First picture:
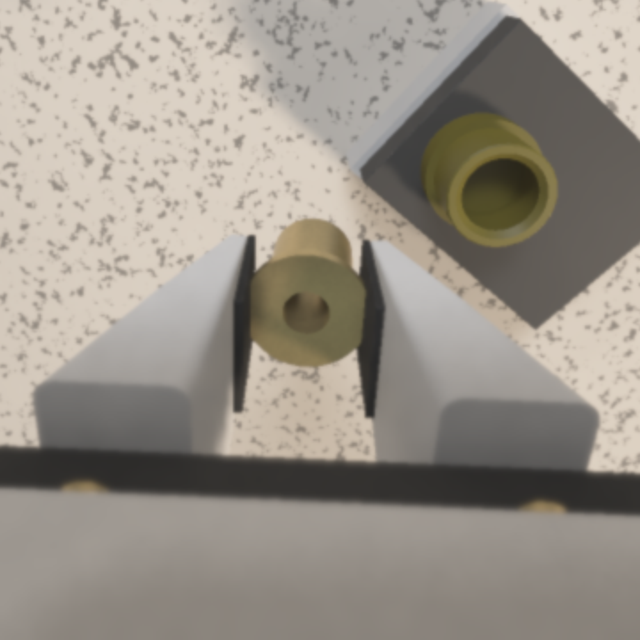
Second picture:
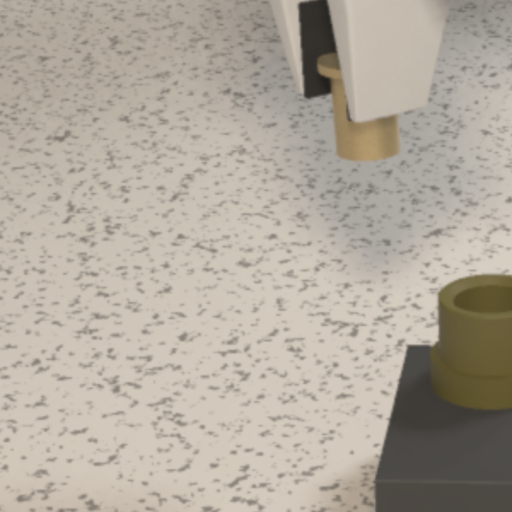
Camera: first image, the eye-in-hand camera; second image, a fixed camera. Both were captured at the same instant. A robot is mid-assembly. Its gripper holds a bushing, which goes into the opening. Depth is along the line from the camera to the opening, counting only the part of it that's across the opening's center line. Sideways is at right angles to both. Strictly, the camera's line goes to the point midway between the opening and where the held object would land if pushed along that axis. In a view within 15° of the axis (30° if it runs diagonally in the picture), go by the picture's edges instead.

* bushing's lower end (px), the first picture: (312, 254)
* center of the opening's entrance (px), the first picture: (502, 197)
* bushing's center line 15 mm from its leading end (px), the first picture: (308, 293)
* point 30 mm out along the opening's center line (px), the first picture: (555, 258)
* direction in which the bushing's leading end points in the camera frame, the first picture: [0.08, -0.36, 0.93]
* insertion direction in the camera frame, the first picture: [0.02, -0.36, 0.93]
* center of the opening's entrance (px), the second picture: (491, 294)
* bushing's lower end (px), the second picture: (368, 151)
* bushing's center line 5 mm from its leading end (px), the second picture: (366, 129)
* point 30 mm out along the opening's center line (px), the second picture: (488, 163)
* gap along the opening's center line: 21.9 mm
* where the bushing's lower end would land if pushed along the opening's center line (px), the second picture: (373, 242)
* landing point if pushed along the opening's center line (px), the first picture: (311, 211)

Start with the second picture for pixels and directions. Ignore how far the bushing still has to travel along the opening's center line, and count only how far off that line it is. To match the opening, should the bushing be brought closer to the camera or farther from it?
Closer

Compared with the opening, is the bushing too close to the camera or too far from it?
Too far

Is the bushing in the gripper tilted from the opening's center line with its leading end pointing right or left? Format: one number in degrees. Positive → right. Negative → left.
2

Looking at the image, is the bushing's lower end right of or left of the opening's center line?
left

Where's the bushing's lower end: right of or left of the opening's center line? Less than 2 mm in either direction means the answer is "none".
left

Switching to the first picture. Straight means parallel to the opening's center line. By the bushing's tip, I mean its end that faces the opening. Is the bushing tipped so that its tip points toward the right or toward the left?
Its tip points toward the right.

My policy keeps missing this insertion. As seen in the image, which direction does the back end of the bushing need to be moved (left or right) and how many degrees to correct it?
Right, 3 degrees
